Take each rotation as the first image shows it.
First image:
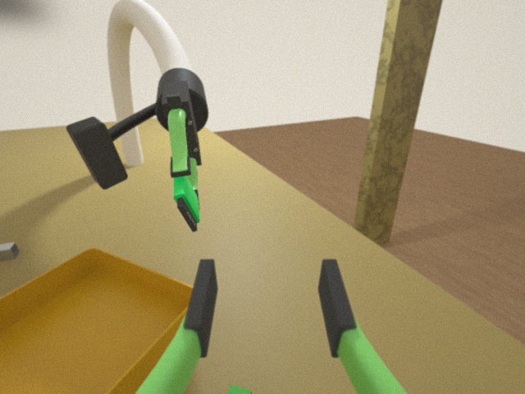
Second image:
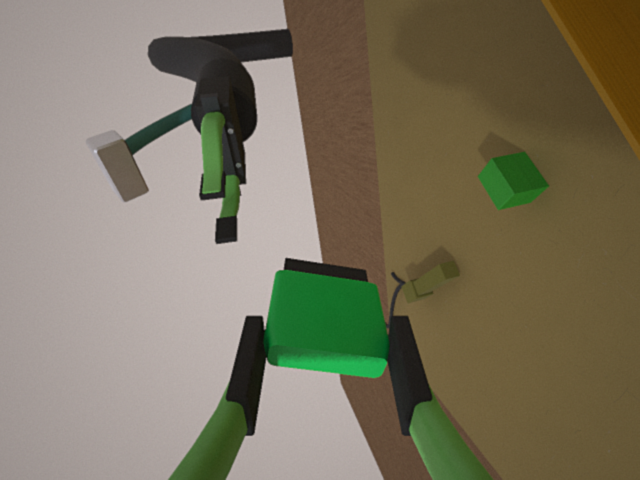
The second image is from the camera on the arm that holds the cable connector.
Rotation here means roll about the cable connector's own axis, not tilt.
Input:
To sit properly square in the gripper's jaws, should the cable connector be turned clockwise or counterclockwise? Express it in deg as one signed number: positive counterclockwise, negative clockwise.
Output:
-11
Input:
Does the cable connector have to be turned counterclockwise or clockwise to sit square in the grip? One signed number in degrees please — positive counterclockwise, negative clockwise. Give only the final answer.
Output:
-11
